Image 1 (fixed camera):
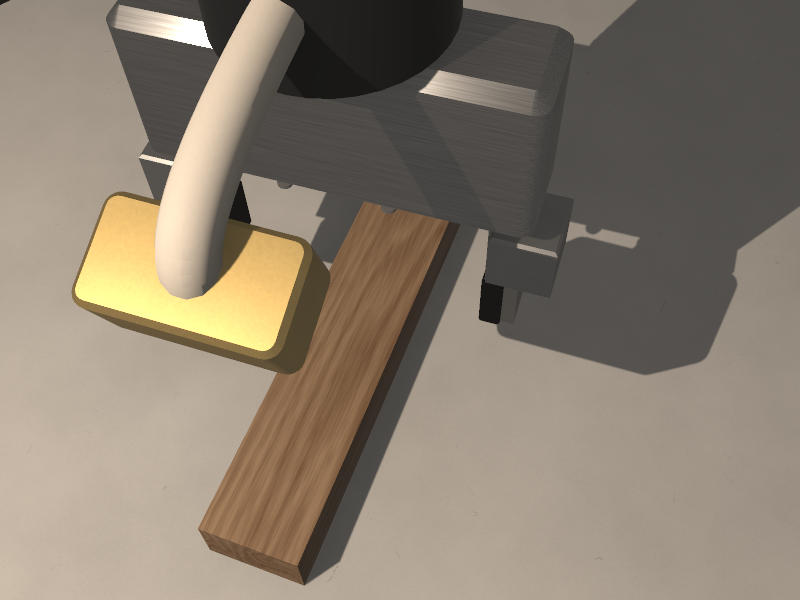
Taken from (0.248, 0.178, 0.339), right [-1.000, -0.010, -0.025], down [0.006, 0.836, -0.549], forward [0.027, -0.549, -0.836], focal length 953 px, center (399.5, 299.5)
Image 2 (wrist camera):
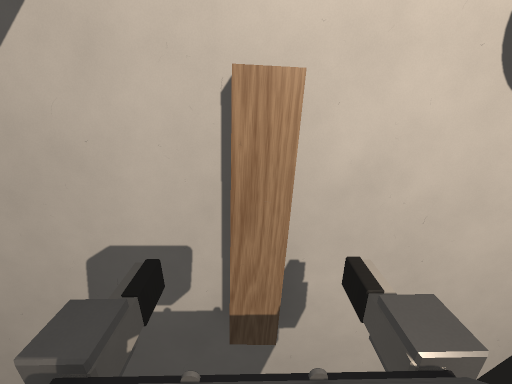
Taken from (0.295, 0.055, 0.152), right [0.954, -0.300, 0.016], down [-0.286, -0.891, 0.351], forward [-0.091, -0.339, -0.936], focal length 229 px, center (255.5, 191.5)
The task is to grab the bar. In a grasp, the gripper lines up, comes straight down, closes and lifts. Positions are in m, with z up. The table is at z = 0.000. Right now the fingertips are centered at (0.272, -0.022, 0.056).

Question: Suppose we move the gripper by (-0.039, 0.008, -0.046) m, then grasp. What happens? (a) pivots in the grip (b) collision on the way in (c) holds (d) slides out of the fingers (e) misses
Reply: b
